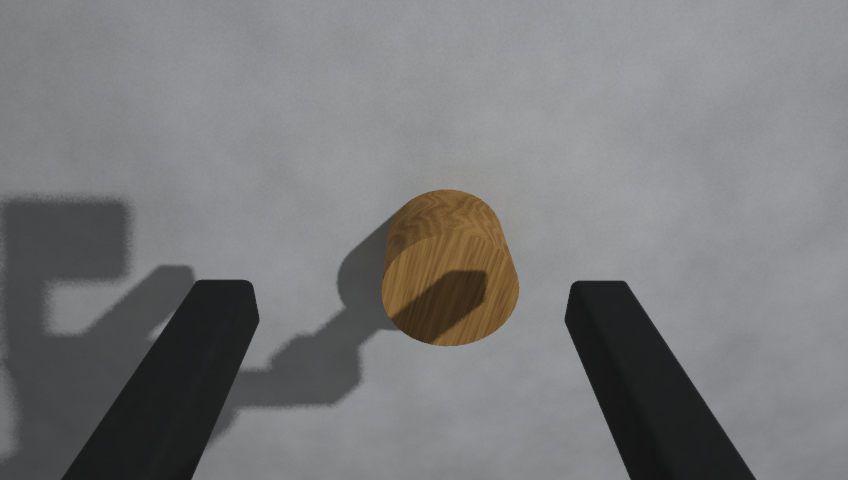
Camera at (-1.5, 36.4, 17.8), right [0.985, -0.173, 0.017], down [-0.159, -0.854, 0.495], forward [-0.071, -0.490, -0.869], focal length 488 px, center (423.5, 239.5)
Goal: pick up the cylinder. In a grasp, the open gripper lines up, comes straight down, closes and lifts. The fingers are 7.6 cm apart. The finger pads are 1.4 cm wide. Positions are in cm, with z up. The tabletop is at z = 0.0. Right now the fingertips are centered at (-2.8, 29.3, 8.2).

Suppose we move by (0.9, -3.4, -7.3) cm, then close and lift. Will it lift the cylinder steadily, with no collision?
Yes

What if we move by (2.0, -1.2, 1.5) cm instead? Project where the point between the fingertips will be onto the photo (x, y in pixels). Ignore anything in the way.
(507, 370)

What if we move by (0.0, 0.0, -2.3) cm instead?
(413, 253)

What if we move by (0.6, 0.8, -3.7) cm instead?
(427, 204)

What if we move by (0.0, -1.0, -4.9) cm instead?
(418, 240)

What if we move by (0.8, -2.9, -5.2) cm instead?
(450, 275)

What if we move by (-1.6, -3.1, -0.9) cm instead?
(378, 376)

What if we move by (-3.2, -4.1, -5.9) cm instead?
(351, 305)
